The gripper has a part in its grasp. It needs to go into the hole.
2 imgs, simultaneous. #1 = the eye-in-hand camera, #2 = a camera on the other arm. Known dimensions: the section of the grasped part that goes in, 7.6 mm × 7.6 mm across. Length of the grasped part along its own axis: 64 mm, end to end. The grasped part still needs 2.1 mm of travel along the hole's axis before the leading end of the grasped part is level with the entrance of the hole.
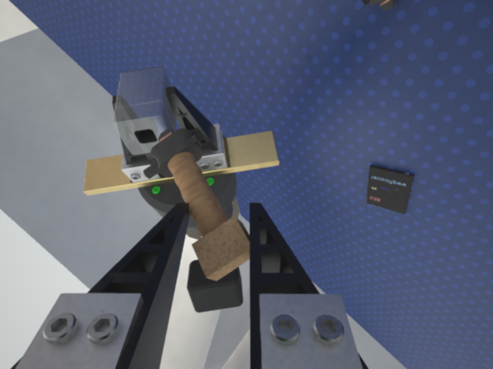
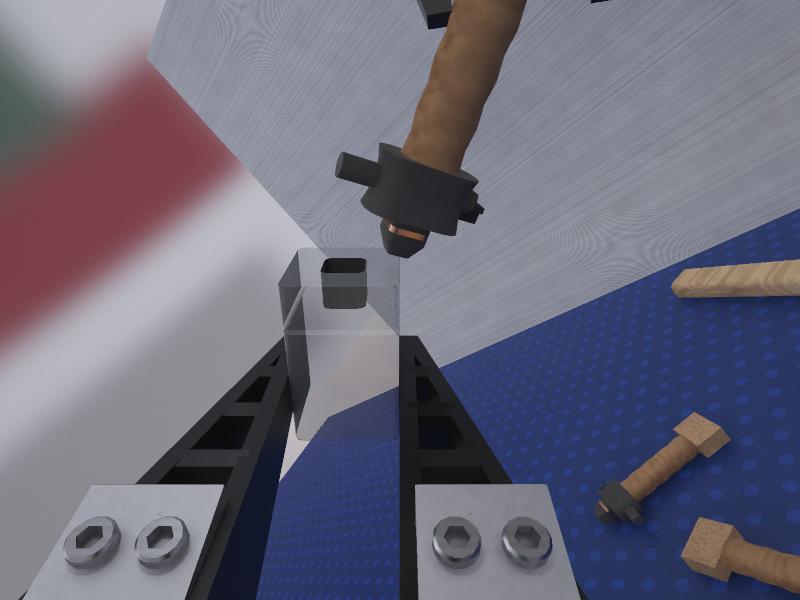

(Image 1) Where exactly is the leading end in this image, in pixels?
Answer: (166, 133)
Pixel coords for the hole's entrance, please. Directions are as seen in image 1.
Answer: (145, 136)
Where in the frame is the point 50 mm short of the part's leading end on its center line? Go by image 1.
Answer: (215, 228)
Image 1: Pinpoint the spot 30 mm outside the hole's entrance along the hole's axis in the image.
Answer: (141, 195)
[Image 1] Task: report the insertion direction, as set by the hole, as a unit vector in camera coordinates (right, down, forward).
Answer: [-0.13, -0.83, 0.54]
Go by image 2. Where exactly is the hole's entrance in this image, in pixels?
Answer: (344, 265)
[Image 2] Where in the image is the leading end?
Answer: (395, 251)
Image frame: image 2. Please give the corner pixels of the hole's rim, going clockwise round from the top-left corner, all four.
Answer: (325, 257), (366, 257), (364, 273), (319, 273)
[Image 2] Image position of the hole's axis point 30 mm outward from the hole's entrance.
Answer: (334, 87)
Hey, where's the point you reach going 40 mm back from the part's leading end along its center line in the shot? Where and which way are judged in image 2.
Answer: (484, 18)
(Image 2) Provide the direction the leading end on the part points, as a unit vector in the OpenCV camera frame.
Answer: [-0.34, 0.84, 0.42]
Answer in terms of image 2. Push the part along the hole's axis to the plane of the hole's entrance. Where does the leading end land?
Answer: (395, 262)
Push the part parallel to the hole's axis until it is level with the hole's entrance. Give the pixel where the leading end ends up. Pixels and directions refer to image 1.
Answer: (166, 130)
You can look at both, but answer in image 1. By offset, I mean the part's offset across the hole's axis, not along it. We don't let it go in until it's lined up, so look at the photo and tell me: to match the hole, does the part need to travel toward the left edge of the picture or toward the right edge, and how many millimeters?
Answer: Toward the left edge, 8.4 mm
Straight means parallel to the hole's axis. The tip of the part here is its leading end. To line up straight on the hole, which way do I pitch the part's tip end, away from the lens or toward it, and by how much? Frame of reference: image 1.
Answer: Toward the lens, 7°
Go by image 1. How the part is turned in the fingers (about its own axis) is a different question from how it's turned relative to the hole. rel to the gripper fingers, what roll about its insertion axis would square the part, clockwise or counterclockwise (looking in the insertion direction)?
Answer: clockwise
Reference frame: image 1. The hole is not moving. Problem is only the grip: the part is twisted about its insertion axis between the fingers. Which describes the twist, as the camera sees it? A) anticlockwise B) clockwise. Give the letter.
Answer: A
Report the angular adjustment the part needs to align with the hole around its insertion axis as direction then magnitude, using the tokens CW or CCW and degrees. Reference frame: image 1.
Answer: CW 15
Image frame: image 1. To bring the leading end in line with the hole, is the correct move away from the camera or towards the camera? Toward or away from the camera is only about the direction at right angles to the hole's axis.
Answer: away
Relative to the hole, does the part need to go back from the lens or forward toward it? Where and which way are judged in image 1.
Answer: Back from the lens, 5.0 mm.
